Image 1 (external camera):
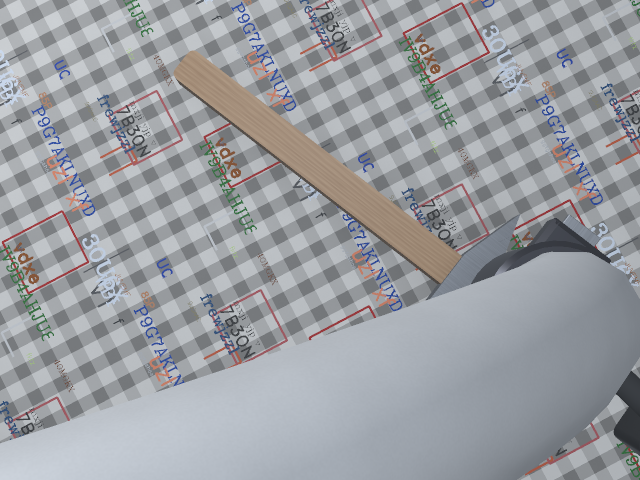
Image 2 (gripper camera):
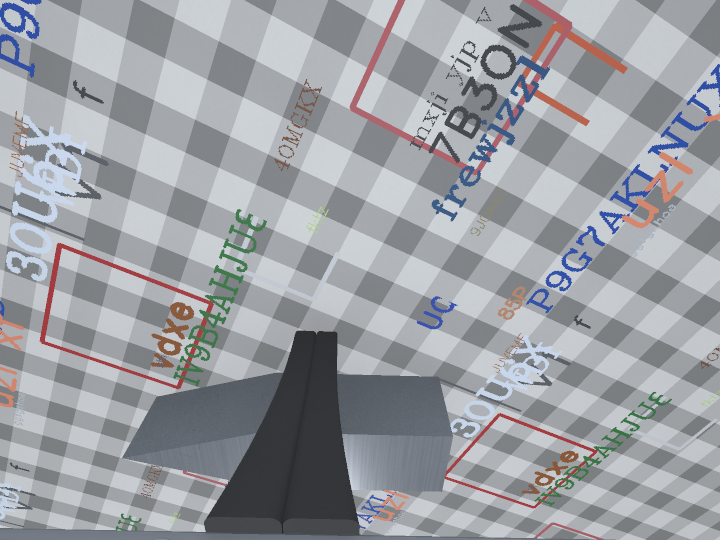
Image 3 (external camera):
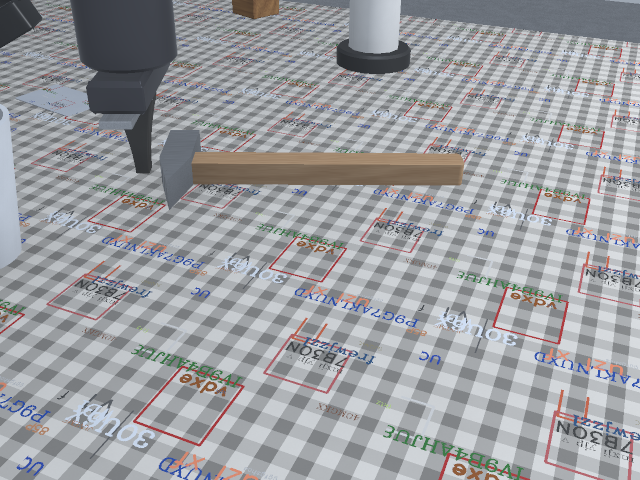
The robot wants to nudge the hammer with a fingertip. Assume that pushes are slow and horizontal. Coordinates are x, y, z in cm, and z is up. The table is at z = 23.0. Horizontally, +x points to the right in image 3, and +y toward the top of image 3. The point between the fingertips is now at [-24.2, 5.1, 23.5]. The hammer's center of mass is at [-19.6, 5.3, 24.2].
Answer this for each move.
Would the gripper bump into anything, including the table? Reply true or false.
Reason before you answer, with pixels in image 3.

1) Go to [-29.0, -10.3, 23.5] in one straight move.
Path of the gripper's tip: [144, 170] to [18, 276]
Height above the table: 0.5 cm to 0.5 cm
After 8.4 cm, the body of the gripper hits the cup at [7, 119].
Answer: true
